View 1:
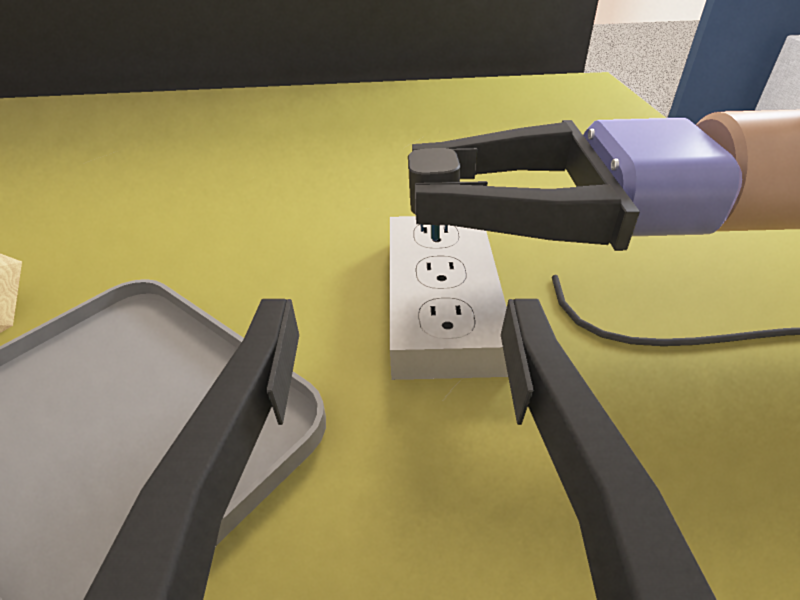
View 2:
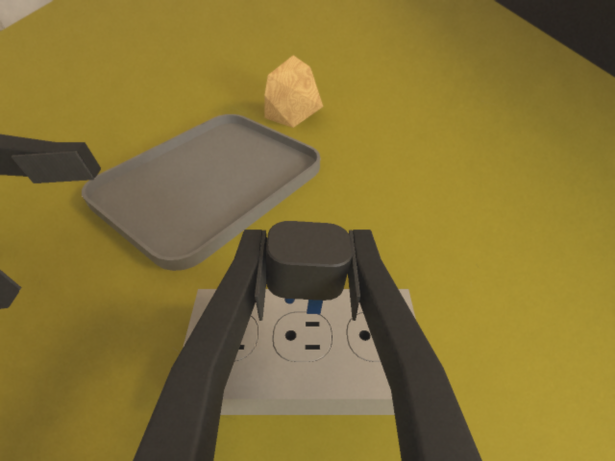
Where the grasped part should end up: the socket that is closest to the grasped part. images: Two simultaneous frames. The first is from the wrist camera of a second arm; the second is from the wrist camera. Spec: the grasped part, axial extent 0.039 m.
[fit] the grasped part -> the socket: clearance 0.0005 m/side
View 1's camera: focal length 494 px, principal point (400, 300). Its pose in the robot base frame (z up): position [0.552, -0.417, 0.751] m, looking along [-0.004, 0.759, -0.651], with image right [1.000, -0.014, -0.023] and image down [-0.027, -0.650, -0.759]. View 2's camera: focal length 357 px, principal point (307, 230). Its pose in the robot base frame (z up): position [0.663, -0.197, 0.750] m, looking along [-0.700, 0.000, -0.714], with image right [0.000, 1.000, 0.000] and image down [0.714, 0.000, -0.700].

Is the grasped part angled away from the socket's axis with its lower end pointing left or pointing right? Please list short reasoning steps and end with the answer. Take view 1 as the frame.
Lower end at (434, 233)
30 mm back along its center line: (433, 178)
If it were straight, that would be at (435, 180)
The difference has a component of 2.7 px left
At about 2.07 px/mm, that's 2.7 / 2.07 = 1.3 mm
Its tail end leans asin(1.3 / 30) = 2° that way, so its lower end points right
Answer: right
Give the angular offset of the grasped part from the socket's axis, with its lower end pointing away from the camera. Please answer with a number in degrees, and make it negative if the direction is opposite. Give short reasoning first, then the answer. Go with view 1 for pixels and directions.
If it were straight, the grasped part would be seen about 57° from end-on
It's seen about 62° from end-on
Its tail end leans 62 - 57 = 5° farther from the camera, so its lower end points closer to the camera
Answer: -5
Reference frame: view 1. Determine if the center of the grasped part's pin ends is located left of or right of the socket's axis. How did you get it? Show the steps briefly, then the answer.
Lower end at (434, 233), socket at (440, 271)
Gap along the axis ≈ 25.1 mm
Pushed straight in, it lands at (433, 271)
Its miss has a component of 7.3 px left
Scale that way ≈ 1.81 px/mm
Offset = 7.3 / 1.81 = 4.0 mm
Answer: left
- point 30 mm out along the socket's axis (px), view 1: (442, 225)
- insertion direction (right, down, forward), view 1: [0.02, 0.76, 0.65]
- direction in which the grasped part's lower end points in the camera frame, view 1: [0.06, 0.81, 0.58]
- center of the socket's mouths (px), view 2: (302, 335)
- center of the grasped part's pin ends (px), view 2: (302, 300)
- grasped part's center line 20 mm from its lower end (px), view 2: (305, 273)
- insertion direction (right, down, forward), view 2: [0.00, 0.70, 0.71]
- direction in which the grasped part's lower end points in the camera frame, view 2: [-0.09, 0.72, 0.69]
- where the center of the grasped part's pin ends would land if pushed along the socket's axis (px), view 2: (302, 328)
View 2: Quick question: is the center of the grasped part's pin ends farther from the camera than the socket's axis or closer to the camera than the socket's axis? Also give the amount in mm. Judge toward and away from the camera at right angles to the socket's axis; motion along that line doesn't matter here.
4.0 mm farther
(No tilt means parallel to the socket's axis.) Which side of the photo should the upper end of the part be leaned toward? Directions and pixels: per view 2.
The left.
